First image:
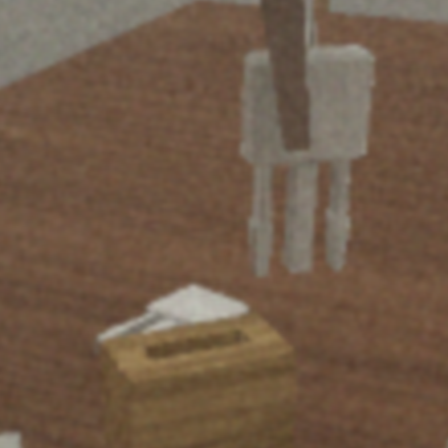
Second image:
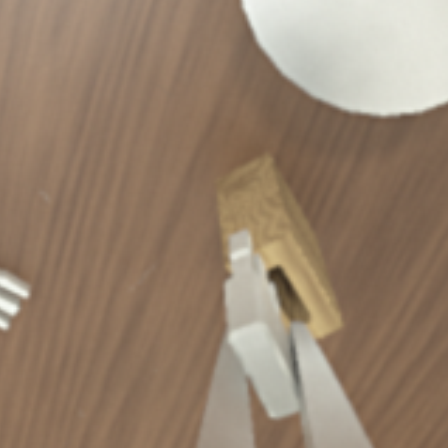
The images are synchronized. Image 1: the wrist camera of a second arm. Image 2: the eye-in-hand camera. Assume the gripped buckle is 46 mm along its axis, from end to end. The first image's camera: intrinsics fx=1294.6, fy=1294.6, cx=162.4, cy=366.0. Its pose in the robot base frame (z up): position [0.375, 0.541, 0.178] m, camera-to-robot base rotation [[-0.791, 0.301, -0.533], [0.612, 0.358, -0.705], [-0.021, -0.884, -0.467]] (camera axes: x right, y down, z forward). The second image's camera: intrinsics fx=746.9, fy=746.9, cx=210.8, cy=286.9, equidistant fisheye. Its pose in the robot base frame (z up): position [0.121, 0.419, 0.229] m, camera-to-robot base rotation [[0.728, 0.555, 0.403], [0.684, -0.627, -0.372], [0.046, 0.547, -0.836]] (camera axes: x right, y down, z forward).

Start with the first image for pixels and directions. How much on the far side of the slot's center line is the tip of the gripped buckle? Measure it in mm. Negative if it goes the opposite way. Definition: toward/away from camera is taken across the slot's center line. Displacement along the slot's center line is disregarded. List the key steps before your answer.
The first image: tip at (296, 269), slot at (196, 344)
The second image: tip at (252, 263), slot at (287, 297)
Let g be the gap along the axis, d the offset away from the first image's camera, and s the offset to the right in the first image
s ≈ 20.7 mm
In the first image it looks 15.6 mm out along the axis: 0.89 g + 0.45 d - 0.02 s = 15.6
In the second image it looks -6.7 mm across the axis (right is positive): -0.99 d + 0.15 s = -6.7
Solving: g = 13.0 mm, d = 9.9 mm
So: 9.9
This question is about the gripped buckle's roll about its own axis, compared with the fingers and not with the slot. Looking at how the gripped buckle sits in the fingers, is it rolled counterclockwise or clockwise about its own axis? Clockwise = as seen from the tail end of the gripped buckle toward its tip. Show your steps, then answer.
Across its tip, its midline runs from (253, 273) to (338, 264)
Square in the fingers, that would run from (251, 266) to (341, 272)
So it's rolled about 24° counterclockwise
So: Counterclockwise
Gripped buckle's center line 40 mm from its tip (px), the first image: (307, 80)
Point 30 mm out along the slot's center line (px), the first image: (195, 209)
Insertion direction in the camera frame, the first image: [0.02, 0.88, 0.47]
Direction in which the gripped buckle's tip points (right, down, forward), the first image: [-0.01, 0.89, 0.46]
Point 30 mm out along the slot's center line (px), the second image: (302, 364)
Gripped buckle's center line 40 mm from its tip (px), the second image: (266, 358)
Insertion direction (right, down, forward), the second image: [-0.05, -0.55, 0.84]
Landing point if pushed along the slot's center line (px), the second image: (247, 237)
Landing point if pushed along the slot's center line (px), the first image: (294, 324)
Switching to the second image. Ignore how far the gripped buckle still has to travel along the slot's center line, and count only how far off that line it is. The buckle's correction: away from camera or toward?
Away from the camera.
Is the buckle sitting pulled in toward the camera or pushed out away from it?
Pulled in toward the camera, 21.7 mm.
